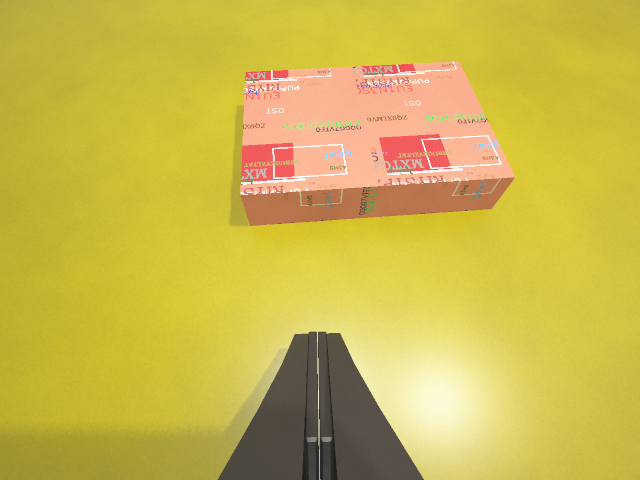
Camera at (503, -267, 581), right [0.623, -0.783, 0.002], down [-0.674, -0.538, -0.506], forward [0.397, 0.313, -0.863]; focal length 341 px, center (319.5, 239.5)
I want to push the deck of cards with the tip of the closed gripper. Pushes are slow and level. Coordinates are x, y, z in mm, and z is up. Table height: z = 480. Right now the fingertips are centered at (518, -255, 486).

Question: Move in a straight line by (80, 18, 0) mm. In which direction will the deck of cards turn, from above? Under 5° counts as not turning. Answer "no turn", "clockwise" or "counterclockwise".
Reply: counterclockwise

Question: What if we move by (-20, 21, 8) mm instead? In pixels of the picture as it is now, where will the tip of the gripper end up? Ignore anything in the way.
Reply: (200, 361)
